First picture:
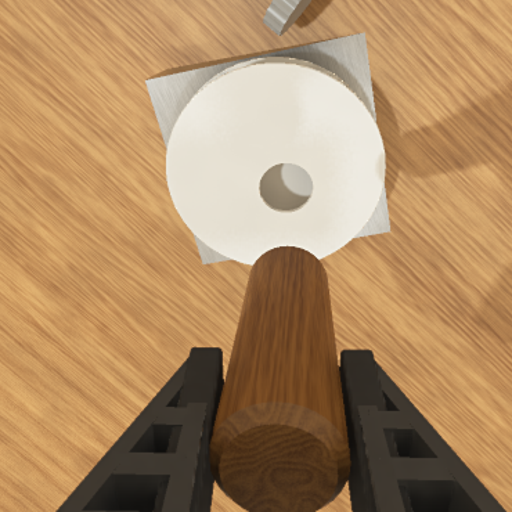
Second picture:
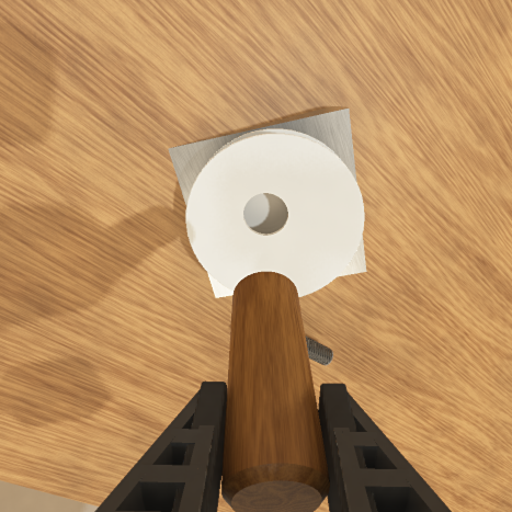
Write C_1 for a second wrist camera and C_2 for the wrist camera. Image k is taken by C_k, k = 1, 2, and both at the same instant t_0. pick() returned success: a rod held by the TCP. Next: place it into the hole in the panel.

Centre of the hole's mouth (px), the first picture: (286, 188)
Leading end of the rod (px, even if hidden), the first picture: (288, 279)
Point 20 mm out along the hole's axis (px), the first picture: (287, 210)
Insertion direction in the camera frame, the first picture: [0.02, -0.39, 0.92]
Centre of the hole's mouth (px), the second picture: (265, 214)
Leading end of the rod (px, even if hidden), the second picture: (265, 293)
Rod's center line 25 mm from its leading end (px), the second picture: (268, 353)
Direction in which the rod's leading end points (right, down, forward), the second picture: [-0.03, -0.55, 0.83]
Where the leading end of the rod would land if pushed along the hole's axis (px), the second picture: (266, 219)
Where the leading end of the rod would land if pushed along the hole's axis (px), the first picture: (284, 182)
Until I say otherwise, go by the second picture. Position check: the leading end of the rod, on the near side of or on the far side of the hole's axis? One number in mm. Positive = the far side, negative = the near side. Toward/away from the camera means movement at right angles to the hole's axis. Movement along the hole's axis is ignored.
2.6
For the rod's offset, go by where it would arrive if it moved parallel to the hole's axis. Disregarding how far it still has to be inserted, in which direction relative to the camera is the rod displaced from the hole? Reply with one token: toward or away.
away
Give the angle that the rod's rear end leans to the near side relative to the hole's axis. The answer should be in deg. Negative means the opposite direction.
-8
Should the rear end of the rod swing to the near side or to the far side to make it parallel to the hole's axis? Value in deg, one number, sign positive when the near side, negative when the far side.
8
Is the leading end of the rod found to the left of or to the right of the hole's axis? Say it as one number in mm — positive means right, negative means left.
0.7
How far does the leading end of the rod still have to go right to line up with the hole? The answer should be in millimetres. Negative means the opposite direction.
-0.7
